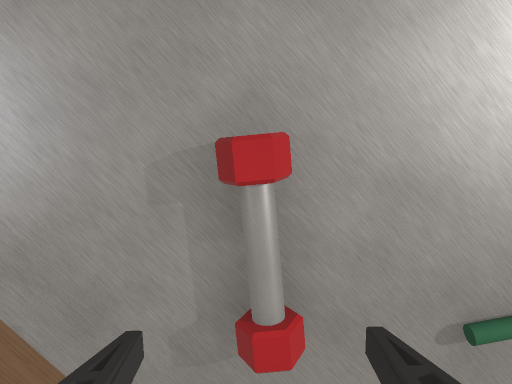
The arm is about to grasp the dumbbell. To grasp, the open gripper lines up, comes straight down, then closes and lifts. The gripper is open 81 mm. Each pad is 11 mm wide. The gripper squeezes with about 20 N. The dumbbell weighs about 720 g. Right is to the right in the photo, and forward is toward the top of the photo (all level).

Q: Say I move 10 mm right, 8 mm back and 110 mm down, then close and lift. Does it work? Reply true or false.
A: false

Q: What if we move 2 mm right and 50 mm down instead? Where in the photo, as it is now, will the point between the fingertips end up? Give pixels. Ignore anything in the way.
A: [258, 283]

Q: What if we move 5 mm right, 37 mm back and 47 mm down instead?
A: [262, 354]
